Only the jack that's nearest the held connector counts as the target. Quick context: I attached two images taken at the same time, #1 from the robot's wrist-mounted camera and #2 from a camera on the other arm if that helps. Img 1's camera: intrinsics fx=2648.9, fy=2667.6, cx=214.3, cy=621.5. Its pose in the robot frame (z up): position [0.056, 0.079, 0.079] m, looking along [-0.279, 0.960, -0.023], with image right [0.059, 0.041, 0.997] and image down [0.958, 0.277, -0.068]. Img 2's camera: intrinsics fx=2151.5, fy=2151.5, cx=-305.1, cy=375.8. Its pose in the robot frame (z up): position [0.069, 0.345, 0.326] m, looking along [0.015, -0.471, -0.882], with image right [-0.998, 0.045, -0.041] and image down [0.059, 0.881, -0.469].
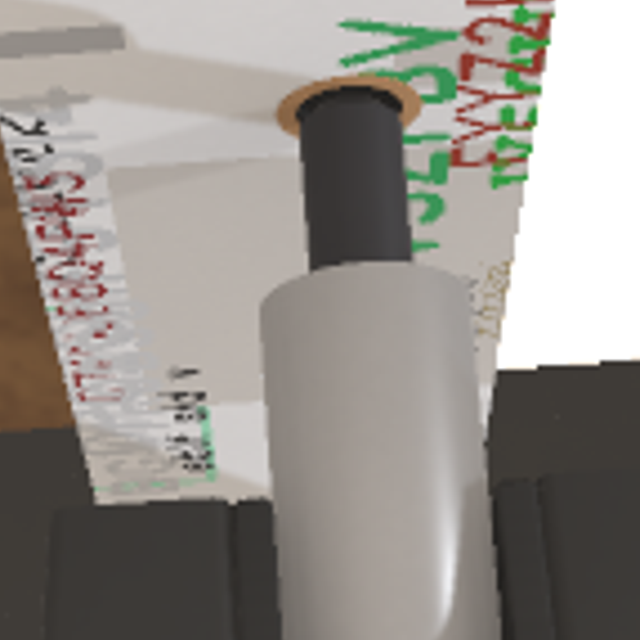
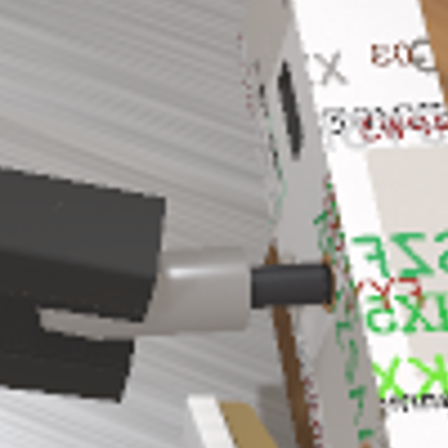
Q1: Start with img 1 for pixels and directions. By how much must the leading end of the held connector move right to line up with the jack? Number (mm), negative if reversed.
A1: 0.0
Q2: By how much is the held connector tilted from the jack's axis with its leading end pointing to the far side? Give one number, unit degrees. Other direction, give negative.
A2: 0
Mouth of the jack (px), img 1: [349, 110]
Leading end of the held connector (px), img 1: [349, 112]
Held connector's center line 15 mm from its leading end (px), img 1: [370, 377]
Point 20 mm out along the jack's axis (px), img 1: [377, 466]
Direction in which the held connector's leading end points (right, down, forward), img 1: [-0.06, -0.96, 0.28]
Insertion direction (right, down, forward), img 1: [-0.06, -0.96, 0.28]
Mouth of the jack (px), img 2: [327, 283]
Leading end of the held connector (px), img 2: [326, 283]
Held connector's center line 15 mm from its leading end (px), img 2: [209, 290]
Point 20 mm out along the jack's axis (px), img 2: [172, 292]
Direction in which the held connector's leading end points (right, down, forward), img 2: [1.00, -0.06, -0.01]
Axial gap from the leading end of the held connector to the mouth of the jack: 0.1 mm
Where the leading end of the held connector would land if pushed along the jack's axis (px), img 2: [327, 283]
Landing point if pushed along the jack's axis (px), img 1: [348, 110]
